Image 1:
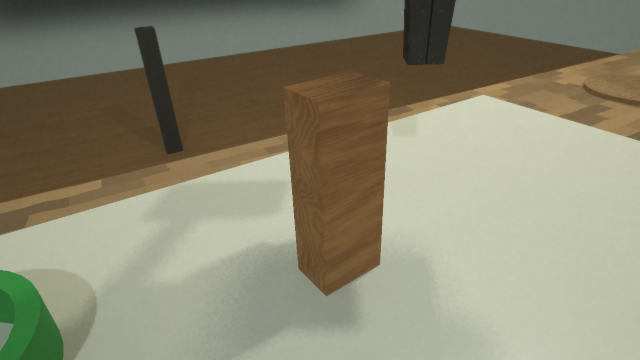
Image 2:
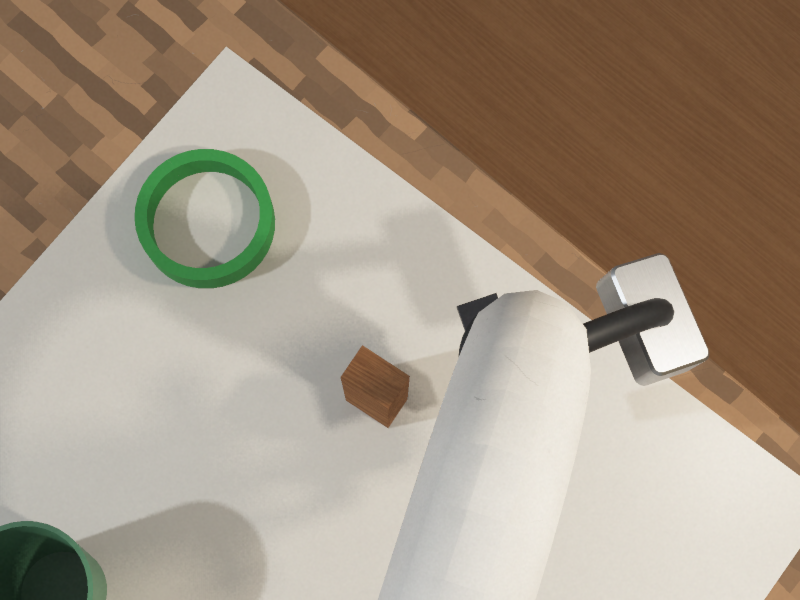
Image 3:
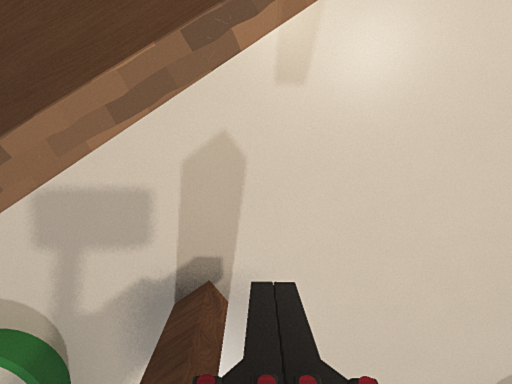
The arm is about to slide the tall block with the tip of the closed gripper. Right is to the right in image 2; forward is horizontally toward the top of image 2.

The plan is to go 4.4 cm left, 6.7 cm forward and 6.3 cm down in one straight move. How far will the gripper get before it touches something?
All the way
